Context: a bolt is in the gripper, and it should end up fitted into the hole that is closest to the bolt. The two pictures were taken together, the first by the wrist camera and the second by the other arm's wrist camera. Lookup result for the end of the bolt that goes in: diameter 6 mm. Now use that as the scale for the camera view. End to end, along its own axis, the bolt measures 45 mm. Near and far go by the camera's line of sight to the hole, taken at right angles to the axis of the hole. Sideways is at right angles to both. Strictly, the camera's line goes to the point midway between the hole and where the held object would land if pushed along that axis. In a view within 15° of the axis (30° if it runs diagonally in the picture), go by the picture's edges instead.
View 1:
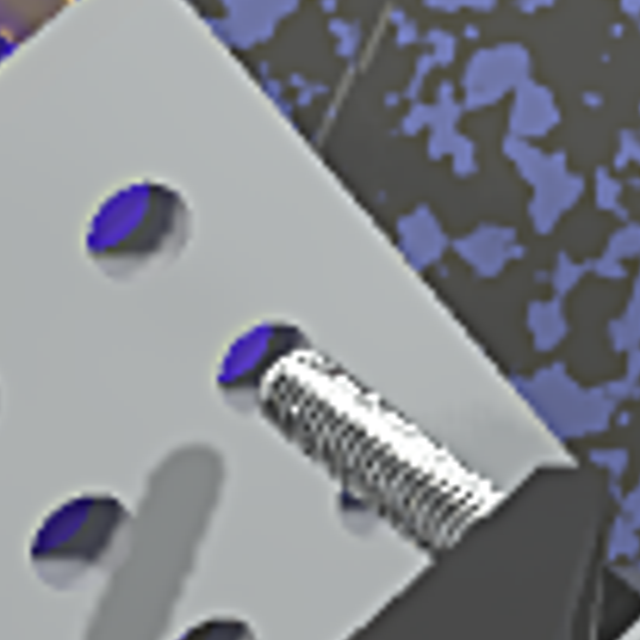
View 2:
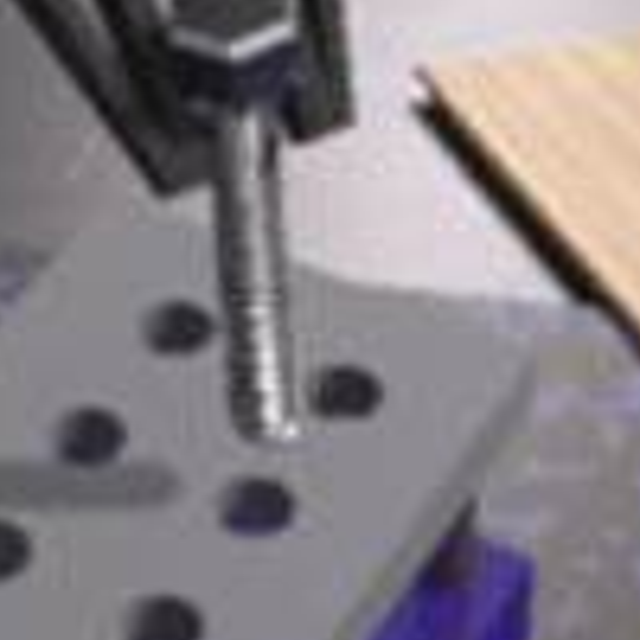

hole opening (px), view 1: (266, 369)
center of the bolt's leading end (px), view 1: (295, 387)
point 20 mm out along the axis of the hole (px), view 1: (404, 475)
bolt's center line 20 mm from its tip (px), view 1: (443, 507)
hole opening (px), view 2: (254, 506)
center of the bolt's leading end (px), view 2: (265, 420)
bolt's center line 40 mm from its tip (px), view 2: (235, 59)
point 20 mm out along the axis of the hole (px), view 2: (246, 338)
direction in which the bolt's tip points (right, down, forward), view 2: [0.16, 0.74, 0.65]
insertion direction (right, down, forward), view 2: [0.13, 0.75, 0.64]
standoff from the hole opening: 7.9 mm
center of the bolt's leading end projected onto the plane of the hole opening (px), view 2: (268, 485)
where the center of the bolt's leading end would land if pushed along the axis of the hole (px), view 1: (243, 348)
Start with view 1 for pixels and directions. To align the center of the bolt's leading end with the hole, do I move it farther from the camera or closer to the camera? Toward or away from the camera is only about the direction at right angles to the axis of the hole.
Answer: farther
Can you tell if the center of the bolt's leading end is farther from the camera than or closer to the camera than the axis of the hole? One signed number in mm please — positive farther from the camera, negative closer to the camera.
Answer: -2.7
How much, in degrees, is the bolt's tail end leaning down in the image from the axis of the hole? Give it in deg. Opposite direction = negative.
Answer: 1
